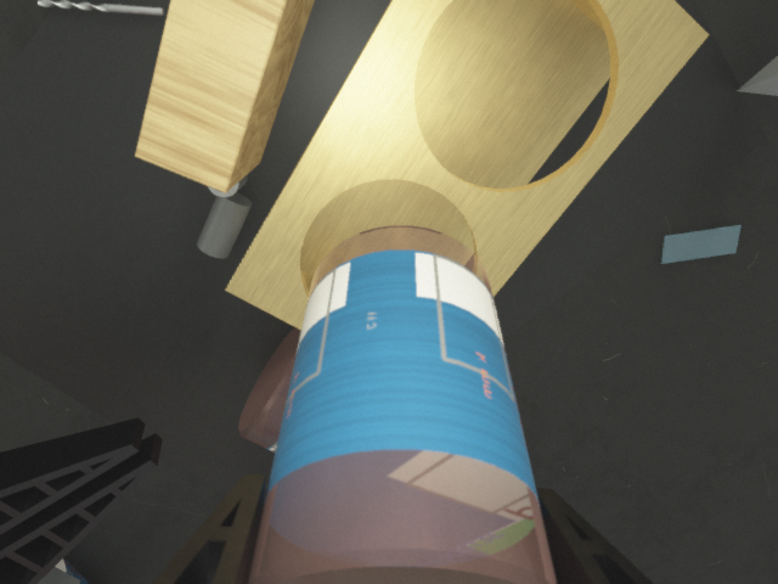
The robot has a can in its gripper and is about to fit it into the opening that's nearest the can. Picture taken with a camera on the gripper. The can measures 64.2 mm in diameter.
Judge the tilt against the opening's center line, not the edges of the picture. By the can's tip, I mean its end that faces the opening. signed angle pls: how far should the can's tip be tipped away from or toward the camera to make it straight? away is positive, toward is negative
+16°

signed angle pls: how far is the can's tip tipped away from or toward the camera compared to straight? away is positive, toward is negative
-16°

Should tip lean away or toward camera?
away

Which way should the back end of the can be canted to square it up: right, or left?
It should be canted right.

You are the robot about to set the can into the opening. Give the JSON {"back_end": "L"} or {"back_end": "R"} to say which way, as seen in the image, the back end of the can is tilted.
{"back_end": "L"}

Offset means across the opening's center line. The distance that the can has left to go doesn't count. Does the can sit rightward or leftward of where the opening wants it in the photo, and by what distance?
Rightward, 2 mm
